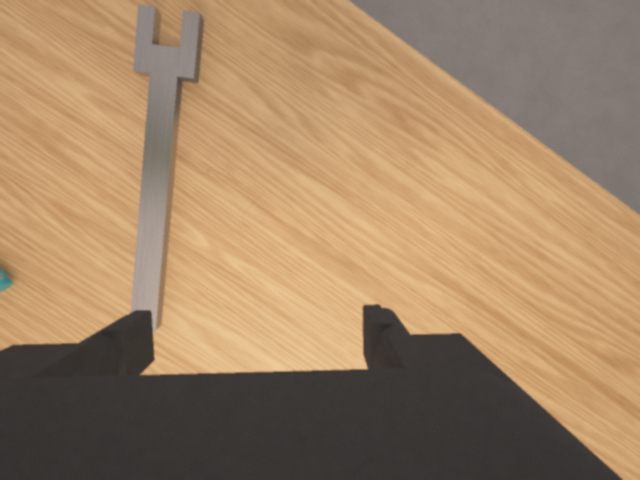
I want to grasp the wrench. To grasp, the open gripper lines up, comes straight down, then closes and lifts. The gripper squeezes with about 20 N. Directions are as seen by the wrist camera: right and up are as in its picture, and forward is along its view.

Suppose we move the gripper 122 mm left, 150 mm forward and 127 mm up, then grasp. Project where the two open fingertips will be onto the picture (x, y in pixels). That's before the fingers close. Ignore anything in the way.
(80, 129) and (189, 126)

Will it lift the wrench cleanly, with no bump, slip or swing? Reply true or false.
true

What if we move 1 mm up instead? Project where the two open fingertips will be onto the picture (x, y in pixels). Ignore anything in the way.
(153, 333) and (362, 327)

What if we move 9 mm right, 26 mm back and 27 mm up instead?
(148, 276) and (396, 270)

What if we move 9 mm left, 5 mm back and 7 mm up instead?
(124, 320) and (340, 315)

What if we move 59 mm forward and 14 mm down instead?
(198, 335) and (351, 331)
